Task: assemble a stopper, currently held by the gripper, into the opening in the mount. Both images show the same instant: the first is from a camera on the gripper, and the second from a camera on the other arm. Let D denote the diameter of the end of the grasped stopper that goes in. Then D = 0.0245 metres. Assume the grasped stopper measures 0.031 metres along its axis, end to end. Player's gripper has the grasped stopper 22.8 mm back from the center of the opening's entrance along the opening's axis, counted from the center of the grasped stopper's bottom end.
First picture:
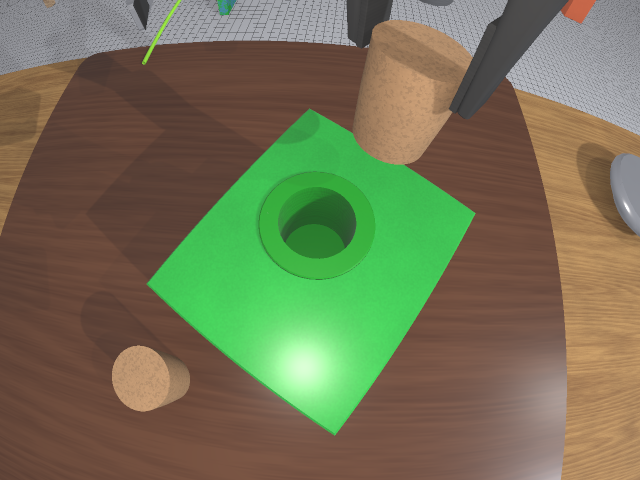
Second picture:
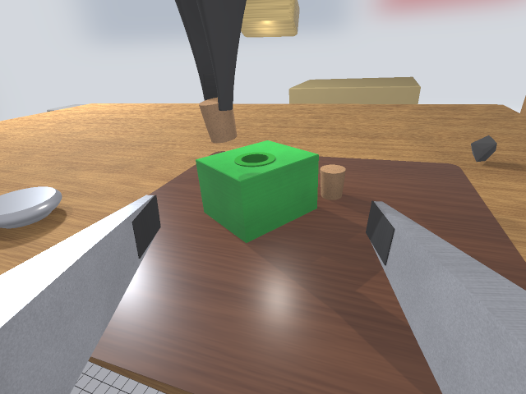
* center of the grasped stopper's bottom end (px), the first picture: (389, 135)
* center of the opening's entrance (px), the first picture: (317, 221)
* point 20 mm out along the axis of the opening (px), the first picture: (320, 190)
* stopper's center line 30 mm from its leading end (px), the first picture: (425, 50)
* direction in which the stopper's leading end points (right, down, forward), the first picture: [-0.14, 0.44, 0.89]
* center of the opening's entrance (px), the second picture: (254, 158)
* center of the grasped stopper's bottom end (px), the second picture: (224, 138)
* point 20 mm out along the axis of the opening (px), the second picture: (253, 136)
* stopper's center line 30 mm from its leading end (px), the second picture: (215, 101)
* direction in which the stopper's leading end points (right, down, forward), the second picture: [0.17, 0.85, 0.49]
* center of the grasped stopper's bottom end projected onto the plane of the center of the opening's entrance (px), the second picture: (227, 164)
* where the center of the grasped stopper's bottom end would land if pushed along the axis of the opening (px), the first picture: (375, 175)
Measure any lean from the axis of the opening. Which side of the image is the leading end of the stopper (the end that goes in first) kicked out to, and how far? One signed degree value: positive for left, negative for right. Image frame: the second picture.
-7.0°
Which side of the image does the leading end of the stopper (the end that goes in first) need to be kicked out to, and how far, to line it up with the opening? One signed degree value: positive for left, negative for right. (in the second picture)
7.0°
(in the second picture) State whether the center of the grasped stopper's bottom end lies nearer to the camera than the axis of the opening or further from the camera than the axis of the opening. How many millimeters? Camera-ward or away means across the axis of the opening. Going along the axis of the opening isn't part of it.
nearer, 9.4 mm
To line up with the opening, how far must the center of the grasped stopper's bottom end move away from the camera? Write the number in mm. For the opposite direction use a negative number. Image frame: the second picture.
9.4
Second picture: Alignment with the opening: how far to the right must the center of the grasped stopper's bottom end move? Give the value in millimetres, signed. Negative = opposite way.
24.9
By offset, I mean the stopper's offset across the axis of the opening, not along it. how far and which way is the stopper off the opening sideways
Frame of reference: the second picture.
24.9 mm left
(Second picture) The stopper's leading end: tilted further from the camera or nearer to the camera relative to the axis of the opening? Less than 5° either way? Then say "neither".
neither
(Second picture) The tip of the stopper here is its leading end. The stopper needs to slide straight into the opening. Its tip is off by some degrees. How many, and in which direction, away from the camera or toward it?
3.1 degrees, away from the camera.
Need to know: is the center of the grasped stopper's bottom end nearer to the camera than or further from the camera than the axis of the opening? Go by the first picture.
further
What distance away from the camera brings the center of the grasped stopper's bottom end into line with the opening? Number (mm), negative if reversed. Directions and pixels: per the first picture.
-22.0
